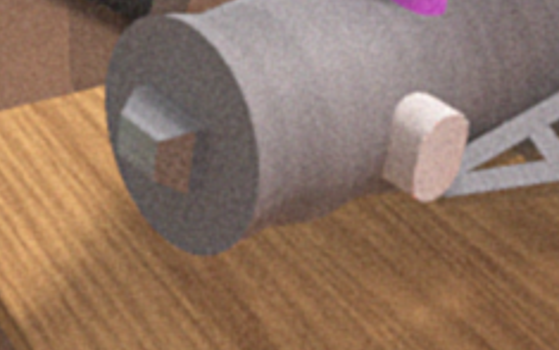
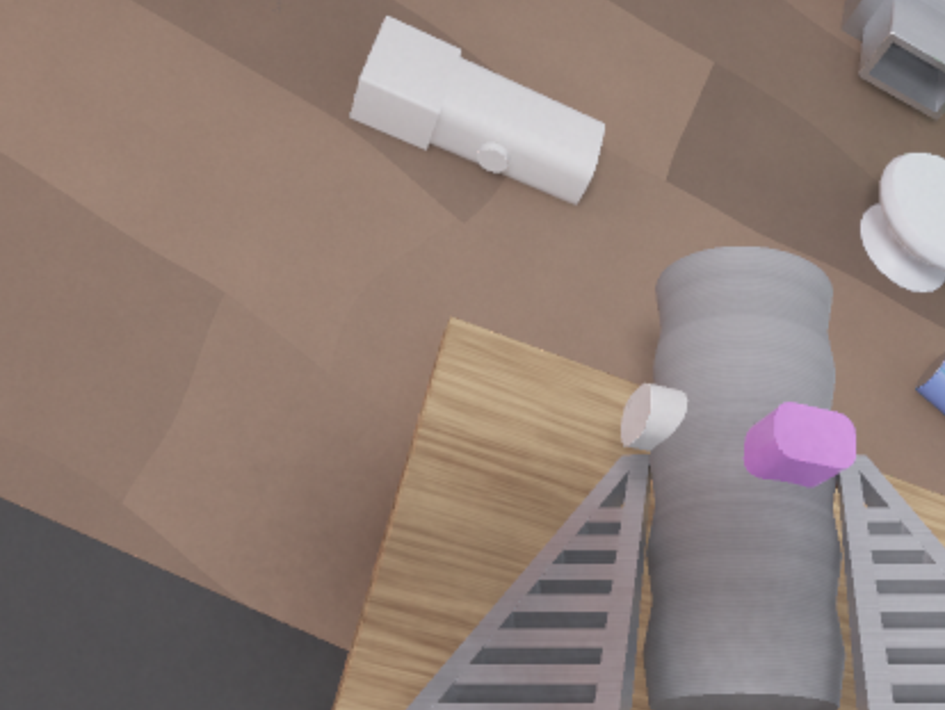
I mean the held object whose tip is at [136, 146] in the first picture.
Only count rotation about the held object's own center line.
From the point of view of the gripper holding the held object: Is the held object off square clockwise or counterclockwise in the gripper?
Clockwise
